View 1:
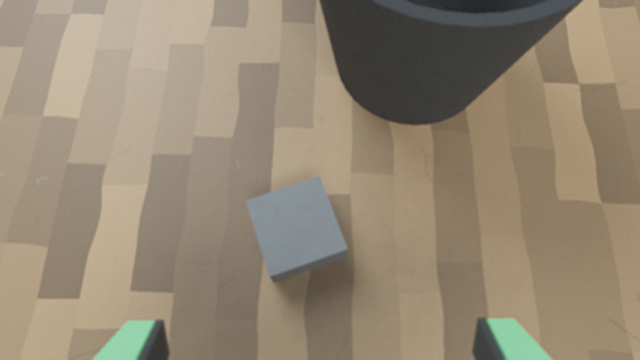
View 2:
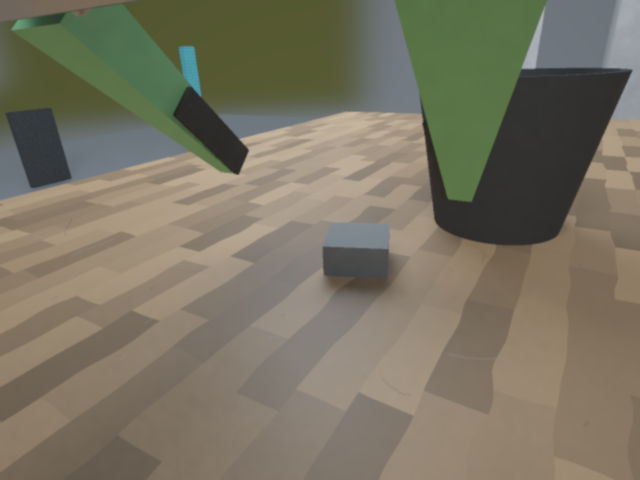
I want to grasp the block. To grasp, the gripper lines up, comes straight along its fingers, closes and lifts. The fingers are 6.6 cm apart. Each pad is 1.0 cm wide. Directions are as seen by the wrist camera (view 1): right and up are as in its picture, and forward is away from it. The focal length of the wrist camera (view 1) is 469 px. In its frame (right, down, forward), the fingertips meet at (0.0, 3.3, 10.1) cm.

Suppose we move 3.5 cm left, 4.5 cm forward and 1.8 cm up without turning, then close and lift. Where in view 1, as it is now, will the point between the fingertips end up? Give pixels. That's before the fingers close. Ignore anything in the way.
(210, 229)

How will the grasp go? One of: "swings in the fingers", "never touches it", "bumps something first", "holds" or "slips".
bumps something first

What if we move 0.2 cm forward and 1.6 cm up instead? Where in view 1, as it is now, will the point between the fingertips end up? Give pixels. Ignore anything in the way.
(320, 257)

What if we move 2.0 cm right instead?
(412, 335)

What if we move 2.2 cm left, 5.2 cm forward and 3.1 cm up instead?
(254, 187)
